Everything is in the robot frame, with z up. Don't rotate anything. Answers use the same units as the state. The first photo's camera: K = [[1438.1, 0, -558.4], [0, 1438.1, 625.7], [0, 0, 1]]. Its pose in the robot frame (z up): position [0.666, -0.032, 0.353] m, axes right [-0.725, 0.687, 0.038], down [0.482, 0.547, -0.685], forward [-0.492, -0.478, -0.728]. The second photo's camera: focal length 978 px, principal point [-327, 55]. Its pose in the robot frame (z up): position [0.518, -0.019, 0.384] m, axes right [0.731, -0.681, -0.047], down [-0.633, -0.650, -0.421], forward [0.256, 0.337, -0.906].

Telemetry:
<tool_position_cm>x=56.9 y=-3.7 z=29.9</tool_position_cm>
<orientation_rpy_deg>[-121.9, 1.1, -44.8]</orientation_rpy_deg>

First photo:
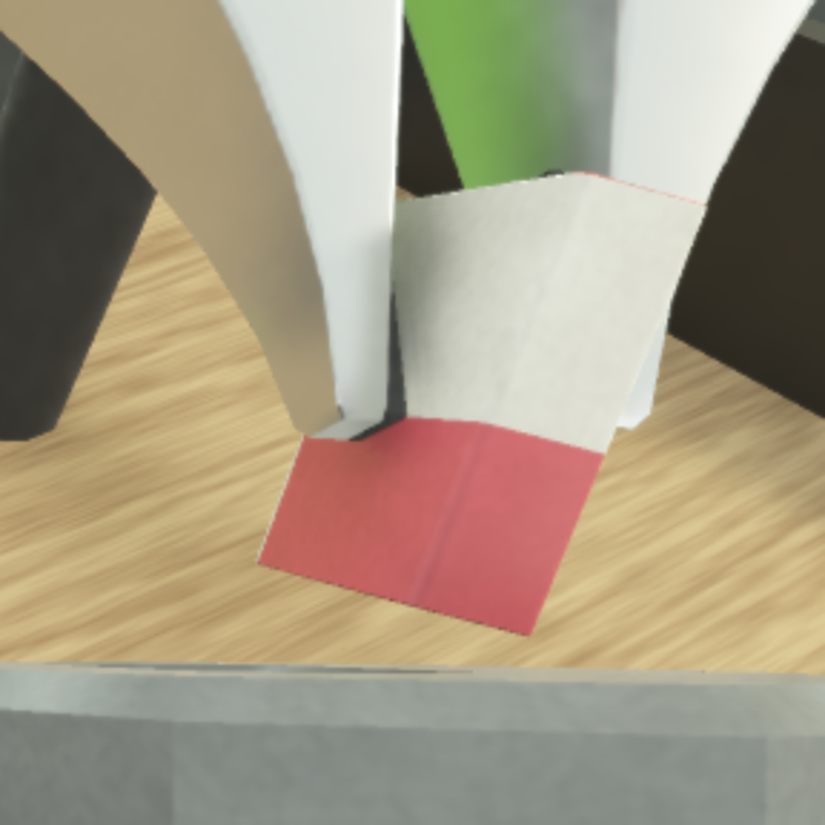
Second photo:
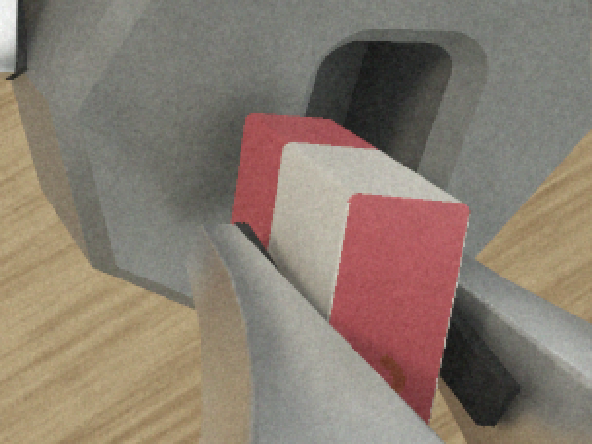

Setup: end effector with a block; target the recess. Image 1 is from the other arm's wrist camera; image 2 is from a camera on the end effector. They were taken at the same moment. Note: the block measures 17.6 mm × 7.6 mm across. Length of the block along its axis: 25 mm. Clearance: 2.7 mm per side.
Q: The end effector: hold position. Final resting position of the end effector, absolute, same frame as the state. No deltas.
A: x=56.9 y=-3.7 z=29.9
